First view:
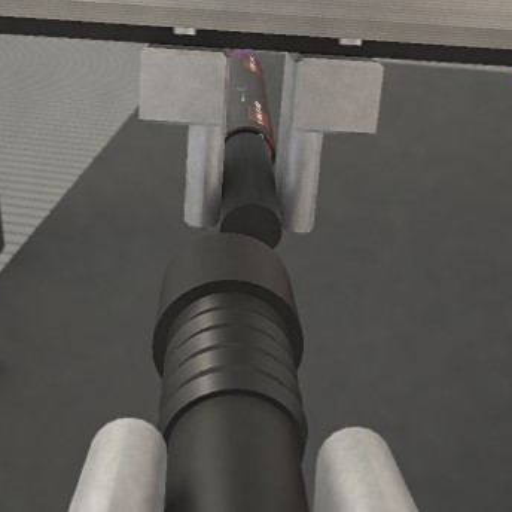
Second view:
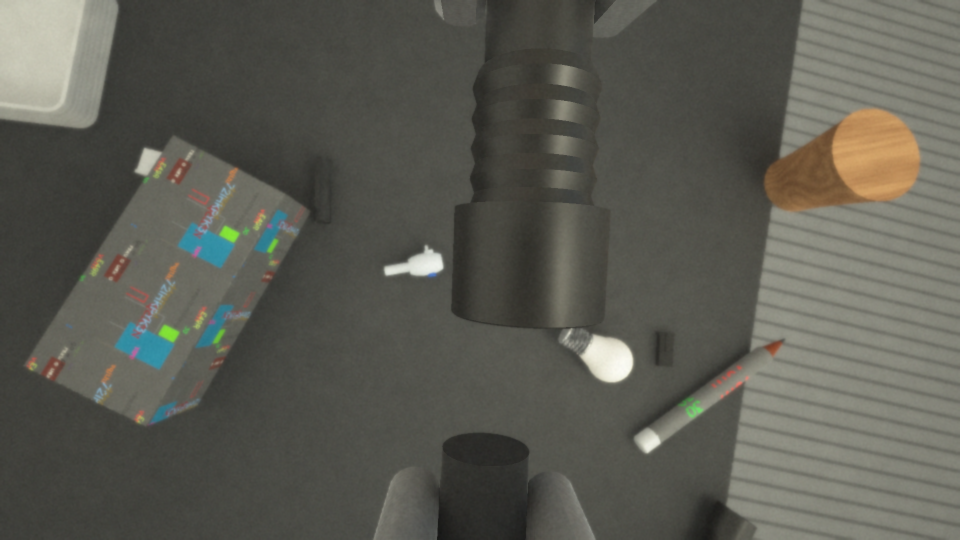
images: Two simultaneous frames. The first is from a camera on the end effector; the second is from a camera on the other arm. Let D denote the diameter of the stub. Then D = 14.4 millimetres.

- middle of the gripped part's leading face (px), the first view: (225, 291)
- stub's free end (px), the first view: (251, 231)
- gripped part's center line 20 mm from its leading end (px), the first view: (228, 357)
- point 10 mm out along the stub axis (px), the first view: (252, 256)
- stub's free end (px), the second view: (485, 447)
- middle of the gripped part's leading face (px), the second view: (526, 314)
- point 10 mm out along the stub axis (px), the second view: (488, 386)
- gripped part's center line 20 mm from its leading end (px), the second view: (531, 194)
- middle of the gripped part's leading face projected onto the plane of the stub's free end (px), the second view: (520, 449)
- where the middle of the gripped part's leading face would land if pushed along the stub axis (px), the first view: (226, 229)
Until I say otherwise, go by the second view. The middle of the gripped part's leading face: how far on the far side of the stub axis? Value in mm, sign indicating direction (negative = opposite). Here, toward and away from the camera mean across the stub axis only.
0.6
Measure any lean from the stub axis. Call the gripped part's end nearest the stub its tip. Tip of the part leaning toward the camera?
No
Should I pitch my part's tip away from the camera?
No.
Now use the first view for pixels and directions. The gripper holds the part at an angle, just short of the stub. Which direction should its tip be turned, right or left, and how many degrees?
Right, 1.8 degrees
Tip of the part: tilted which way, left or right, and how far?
1.8° to the left
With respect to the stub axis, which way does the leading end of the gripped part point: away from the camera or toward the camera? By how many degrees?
6.3° away
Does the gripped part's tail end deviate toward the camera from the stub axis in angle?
yes
